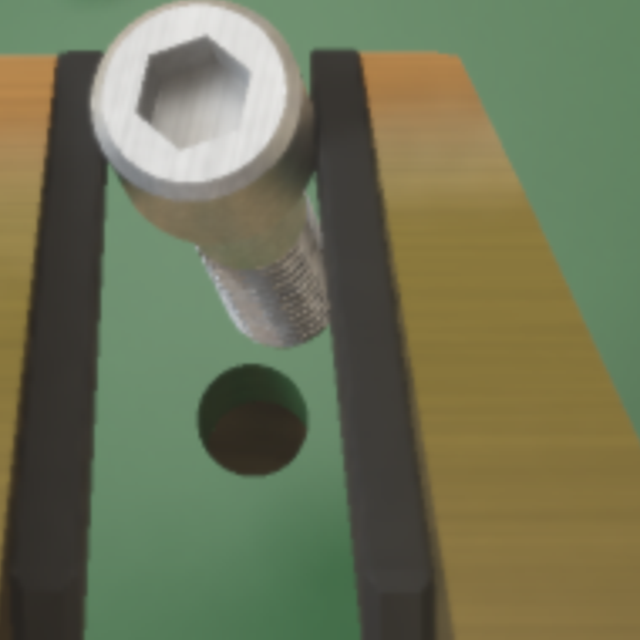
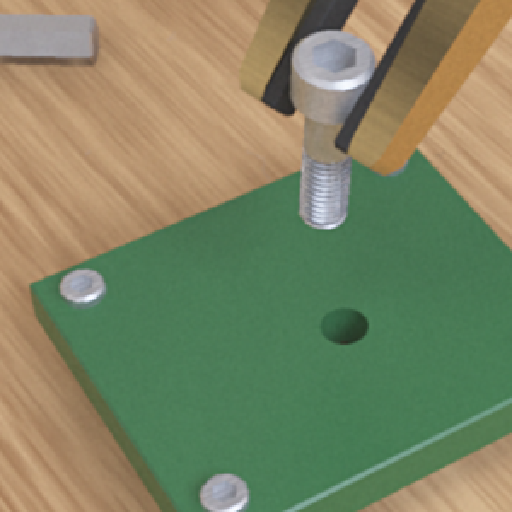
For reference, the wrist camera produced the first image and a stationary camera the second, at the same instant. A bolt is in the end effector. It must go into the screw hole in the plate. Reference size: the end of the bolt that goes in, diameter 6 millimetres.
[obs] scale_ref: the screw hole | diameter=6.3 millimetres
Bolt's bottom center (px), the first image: (284, 292)
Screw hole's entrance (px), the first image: (252, 419)
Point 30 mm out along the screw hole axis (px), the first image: (210, 229)
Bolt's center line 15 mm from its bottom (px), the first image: (235, 185)
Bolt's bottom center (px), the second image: (322, 211)
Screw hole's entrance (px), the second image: (344, 326)
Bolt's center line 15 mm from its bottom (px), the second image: (329, 126)
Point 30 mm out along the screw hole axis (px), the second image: (341, 158)
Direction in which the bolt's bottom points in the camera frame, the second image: [-0.07, 0.62, 0.78]
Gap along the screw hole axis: 19 mm
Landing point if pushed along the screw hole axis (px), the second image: (325, 316)
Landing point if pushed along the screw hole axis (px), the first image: (303, 409)
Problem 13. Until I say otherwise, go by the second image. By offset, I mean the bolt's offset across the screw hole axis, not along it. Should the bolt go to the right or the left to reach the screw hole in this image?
The right
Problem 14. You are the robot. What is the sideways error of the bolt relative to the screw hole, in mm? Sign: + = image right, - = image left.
-2 mm
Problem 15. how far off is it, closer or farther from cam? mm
farther, 2 mm
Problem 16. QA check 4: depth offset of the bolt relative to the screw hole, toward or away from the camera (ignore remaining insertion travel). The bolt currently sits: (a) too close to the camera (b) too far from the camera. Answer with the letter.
b
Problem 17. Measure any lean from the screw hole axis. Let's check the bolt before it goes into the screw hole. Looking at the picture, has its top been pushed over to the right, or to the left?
Right
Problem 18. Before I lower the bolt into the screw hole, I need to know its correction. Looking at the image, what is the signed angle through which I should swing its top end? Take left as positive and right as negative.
4°
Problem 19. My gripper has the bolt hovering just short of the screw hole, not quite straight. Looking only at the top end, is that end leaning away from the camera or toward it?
Toward the camera.
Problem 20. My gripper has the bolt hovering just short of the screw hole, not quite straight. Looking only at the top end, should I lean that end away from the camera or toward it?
Away from the camera.
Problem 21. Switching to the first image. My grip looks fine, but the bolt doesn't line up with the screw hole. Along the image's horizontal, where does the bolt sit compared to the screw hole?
To the right of it.
